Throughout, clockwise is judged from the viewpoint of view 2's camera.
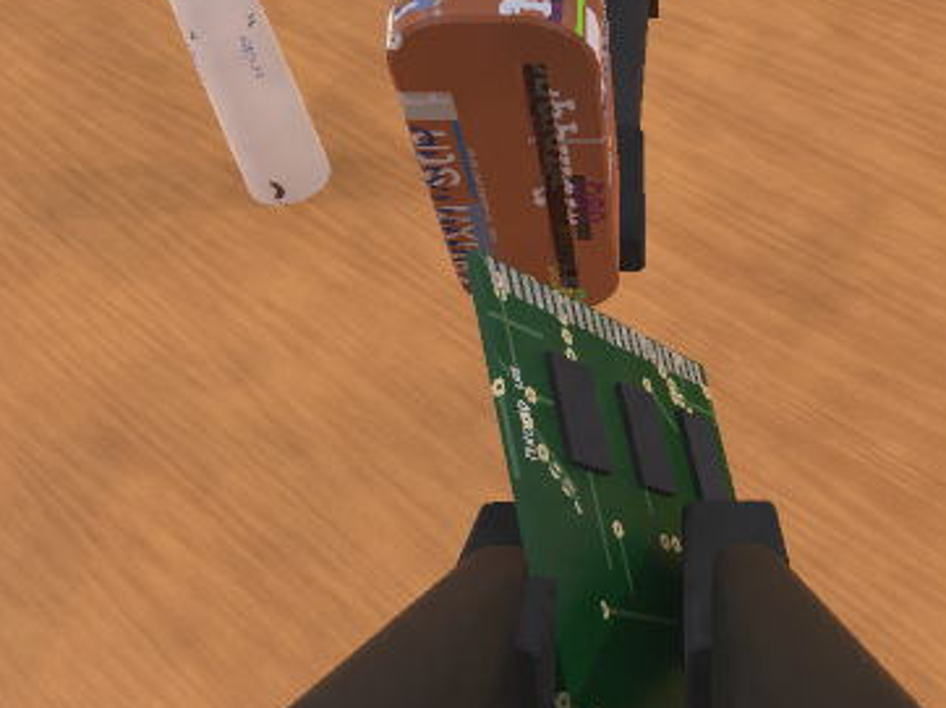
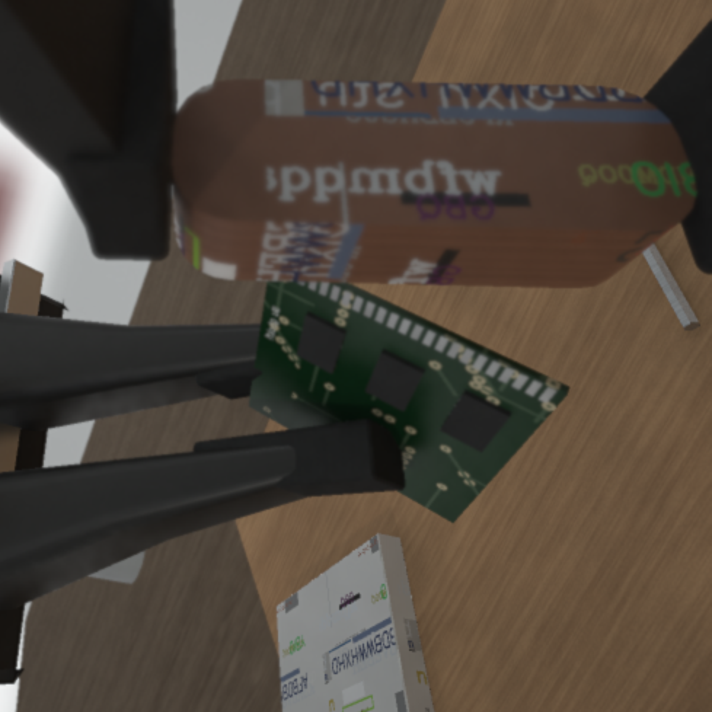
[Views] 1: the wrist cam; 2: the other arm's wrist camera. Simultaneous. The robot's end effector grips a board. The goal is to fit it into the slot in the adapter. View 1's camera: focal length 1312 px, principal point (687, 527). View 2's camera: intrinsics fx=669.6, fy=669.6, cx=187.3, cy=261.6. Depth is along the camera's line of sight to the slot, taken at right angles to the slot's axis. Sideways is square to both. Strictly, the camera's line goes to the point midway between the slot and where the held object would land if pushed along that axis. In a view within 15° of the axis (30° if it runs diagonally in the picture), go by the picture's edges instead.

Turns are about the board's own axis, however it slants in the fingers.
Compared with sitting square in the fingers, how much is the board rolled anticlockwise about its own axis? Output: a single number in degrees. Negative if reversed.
-31
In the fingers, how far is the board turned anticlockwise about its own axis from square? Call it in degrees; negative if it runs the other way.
-31
